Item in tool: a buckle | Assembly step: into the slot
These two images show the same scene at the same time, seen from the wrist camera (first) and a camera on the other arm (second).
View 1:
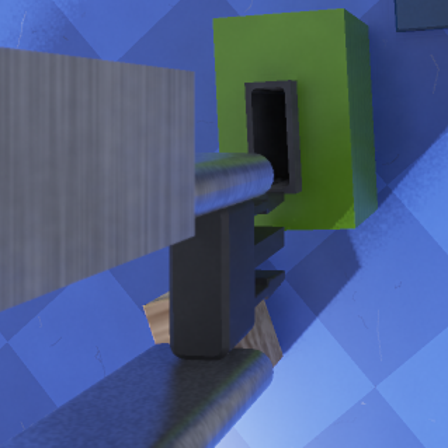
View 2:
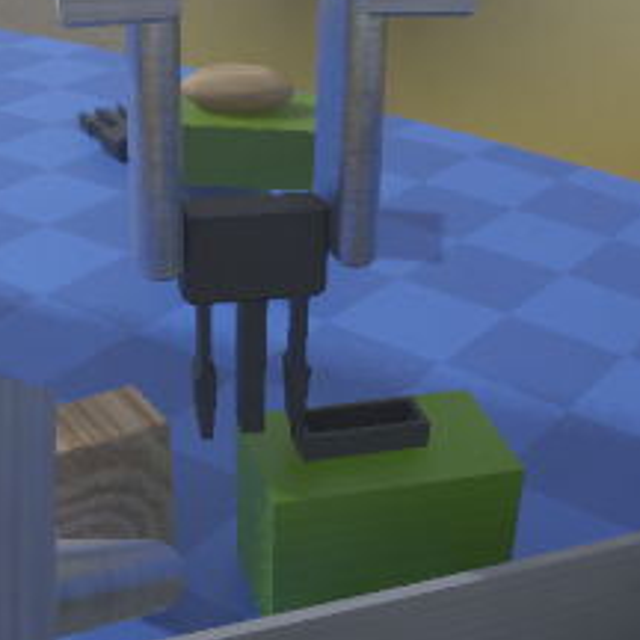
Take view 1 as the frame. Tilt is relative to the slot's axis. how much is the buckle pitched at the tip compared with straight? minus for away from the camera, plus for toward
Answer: -2°
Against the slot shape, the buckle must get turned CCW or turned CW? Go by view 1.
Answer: CCW
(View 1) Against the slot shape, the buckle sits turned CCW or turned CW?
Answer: CW
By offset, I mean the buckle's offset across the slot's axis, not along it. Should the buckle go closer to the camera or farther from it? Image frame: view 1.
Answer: Closer
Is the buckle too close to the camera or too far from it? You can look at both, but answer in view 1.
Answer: Too far
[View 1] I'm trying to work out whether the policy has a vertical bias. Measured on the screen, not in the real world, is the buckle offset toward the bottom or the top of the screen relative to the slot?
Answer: Bottom
